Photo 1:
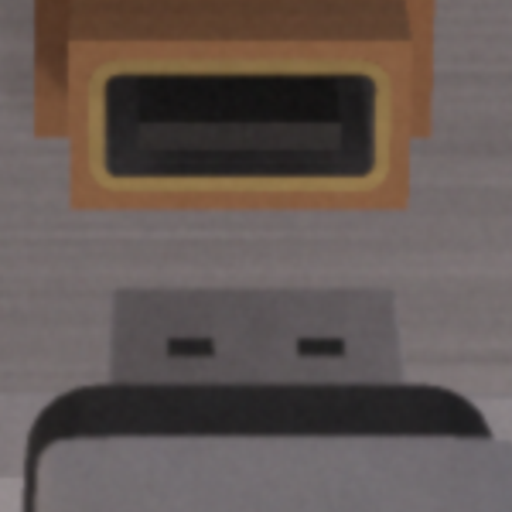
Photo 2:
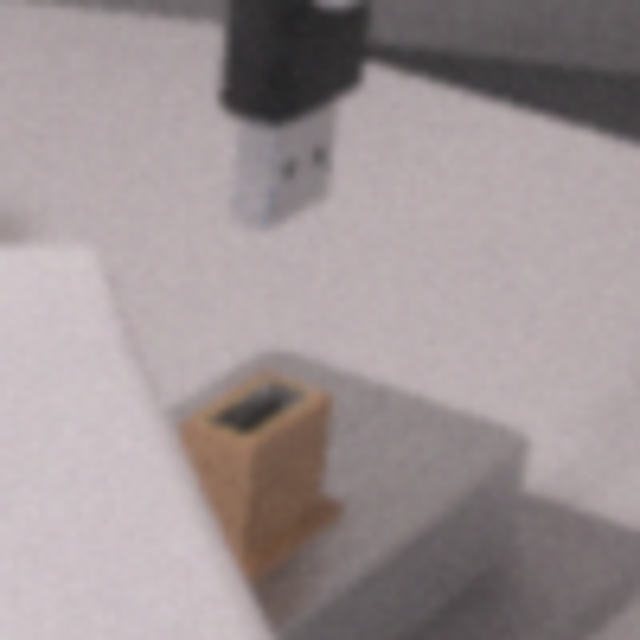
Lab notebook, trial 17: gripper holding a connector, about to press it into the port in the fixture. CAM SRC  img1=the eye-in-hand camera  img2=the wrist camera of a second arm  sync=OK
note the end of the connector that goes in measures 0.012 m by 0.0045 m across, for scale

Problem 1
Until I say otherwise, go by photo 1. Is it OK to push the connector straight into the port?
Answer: Yes. It's lined up and straight, so push it straight in.
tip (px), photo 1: [251, 335]
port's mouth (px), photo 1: [239, 125]
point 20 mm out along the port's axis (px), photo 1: [250, 312]
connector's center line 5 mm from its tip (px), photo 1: [254, 389]
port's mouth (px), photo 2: [258, 408]
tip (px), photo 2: [279, 209]
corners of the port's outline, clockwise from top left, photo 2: [203, 421], [268, 379], [312, 395], [247, 437]
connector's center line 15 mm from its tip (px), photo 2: [294, 68]
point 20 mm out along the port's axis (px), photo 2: [276, 230]
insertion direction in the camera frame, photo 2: [-0.03, 0.90, 0.43]
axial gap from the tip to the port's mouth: 22.2 mm
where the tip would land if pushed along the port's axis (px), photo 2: [258, 408]
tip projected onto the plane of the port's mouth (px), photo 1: [239, 125]

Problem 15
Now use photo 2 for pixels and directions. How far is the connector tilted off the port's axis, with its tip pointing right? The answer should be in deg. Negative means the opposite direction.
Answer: 0
